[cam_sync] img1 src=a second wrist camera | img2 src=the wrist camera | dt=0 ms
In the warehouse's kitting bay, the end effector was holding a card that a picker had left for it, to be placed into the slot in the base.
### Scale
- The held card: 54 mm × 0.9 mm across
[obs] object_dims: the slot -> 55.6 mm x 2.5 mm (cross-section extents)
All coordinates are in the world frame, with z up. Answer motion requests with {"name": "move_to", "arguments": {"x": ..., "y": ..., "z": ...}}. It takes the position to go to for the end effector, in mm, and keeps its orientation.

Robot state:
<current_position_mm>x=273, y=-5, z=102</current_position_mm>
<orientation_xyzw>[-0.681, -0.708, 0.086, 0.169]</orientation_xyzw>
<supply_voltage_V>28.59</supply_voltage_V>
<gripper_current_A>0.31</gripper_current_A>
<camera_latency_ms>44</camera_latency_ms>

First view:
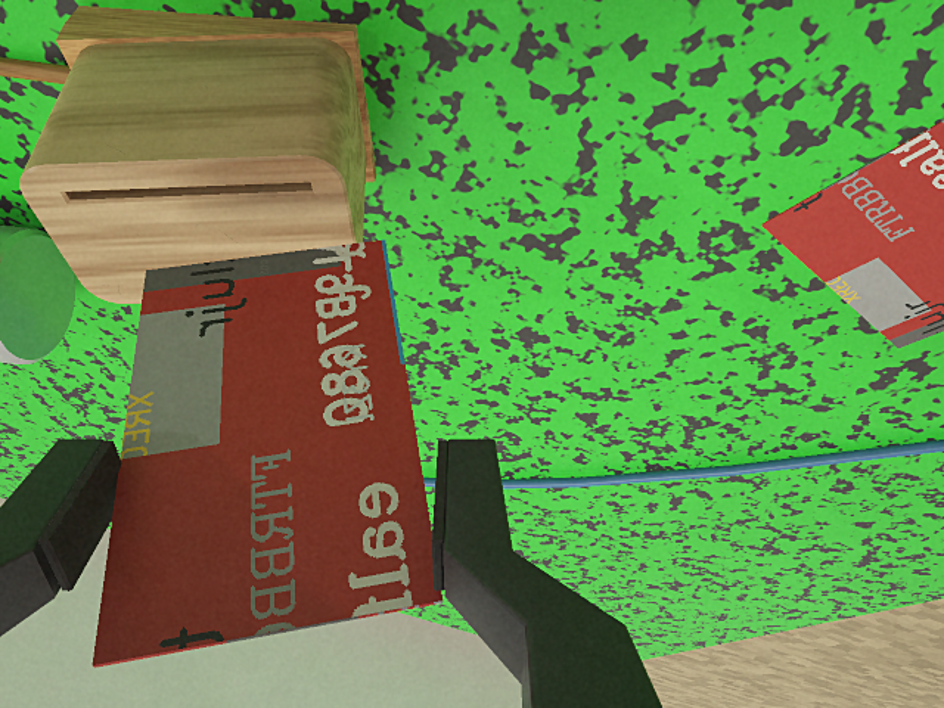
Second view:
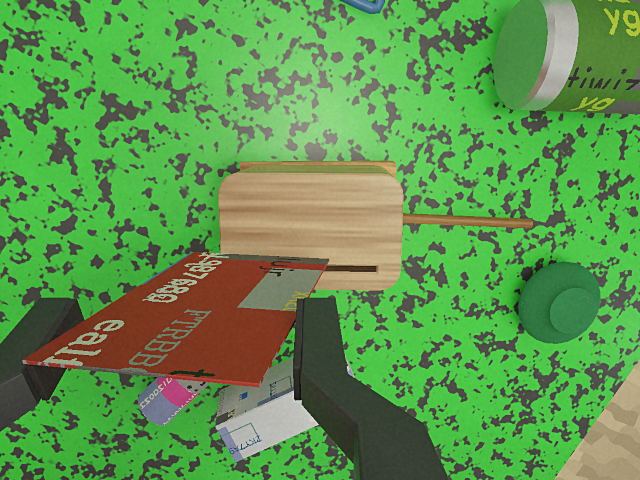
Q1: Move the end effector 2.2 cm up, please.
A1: {"name": "move_to", "arguments": {"x": 273, "y": -5, "z": 124}}
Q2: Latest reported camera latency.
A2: 44 ms
